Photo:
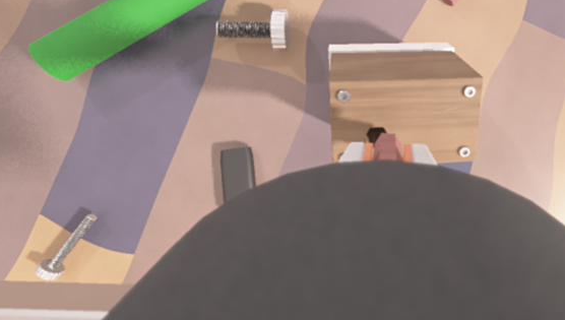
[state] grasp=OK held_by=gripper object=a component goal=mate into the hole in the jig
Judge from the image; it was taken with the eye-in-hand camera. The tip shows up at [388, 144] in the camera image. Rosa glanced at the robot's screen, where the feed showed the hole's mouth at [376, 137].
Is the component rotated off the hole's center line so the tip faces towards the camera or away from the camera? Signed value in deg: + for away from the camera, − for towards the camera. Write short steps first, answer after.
If it were straight, the component would be seen about 29° from end-on
It's seen about 19° from end-on
Its rear end leans 29 - 19 = 10° towards the camera, so its tip points away from the camera
=> +10
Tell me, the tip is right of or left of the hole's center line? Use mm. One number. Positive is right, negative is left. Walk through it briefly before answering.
Tip at [388, 144], hole at [376, 137]
Gap along the axis ≈ 8.6 mm
Pushed straight in, it lands at [385, 134]
Its miss has a component of 9.3 px right
Scale that way ≈ 2.48 px/mm
Offset = 9.3 / 2.48 = 3.8 mm
=> +3.8
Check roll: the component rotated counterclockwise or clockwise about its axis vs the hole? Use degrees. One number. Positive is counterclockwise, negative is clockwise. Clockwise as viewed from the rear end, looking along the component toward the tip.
-2
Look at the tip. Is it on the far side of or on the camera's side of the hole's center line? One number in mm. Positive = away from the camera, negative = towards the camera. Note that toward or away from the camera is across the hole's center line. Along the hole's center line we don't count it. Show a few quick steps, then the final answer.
Tip at [388, 144], hole at [376, 137]
Gap along the axis ≈ 8.6 mm
Pushed straight in, it lands at [385, 134]
Its miss has a component of 1.0 px towards the camera
Scale that way ≈ 2.22 px/mm
Offset = 1.0 / 2.22 = 0.5 mm
=> -0.5
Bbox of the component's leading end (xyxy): [375, 132, 401, 155]
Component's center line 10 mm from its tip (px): [387, 153]
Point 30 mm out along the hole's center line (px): [385, 178]
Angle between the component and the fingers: 0 degrees
